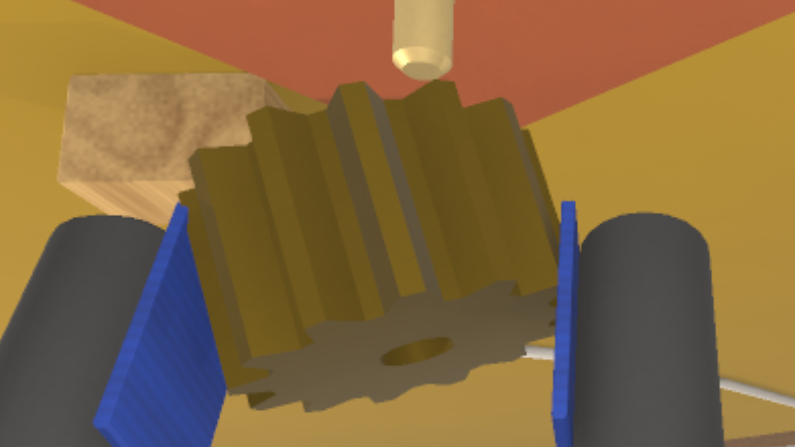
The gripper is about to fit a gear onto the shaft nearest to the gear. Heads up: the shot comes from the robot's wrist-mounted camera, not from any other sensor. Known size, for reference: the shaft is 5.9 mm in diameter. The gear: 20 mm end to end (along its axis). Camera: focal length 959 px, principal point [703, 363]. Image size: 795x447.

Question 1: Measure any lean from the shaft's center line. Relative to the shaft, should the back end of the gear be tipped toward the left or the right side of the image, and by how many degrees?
Toward the left side, 17 degrees
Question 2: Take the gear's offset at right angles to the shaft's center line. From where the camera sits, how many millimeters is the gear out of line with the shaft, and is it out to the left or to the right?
5 mm, to the left
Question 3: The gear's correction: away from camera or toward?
Toward the camera.
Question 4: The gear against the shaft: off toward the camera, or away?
away
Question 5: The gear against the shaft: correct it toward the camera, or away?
toward the camera
